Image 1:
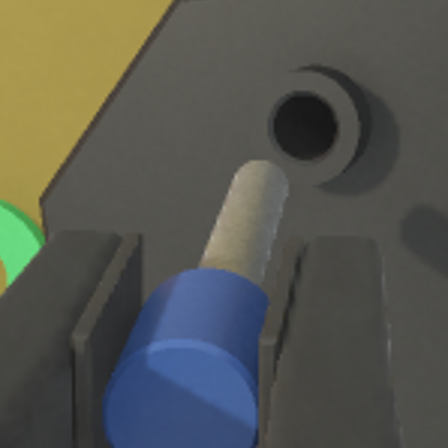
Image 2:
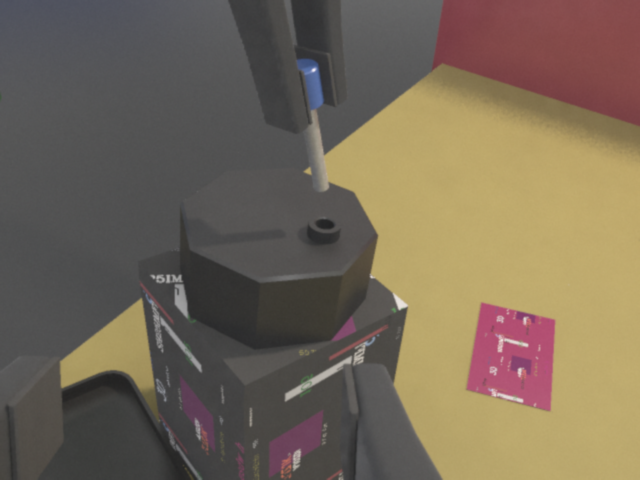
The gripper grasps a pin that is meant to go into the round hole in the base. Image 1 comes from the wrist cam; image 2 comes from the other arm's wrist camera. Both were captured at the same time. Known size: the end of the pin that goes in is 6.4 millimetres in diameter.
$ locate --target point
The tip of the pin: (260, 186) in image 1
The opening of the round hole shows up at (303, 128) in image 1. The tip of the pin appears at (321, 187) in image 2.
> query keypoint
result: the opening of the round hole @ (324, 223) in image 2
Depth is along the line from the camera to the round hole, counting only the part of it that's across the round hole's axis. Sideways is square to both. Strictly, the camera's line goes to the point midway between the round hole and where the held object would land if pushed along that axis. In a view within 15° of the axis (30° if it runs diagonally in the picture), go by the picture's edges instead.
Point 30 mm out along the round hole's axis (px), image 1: (221, 165)
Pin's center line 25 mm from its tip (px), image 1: (232, 270)
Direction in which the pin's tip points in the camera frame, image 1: [-0.02, -0.20, 0.98]
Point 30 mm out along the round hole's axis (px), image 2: (333, 163)
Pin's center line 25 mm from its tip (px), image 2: (312, 136)
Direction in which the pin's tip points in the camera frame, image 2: [0.14, 0.76, 0.63]
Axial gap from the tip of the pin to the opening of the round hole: 16 mm
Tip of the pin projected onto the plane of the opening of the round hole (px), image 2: (317, 218)
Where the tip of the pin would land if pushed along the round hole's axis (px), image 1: (300, 164)
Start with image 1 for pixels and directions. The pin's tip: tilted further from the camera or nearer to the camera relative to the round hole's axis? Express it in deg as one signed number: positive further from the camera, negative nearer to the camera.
6
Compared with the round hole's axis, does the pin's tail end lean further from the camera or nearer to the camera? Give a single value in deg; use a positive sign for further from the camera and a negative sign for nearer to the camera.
-6
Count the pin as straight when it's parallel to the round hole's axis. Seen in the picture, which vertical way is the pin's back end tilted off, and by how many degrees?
Down, 14°
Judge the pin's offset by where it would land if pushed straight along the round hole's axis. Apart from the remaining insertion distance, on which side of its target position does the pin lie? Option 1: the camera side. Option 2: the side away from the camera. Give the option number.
2
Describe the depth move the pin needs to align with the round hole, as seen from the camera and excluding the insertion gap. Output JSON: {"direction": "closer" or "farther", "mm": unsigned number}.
{"direction": "closer", "mm": 2}
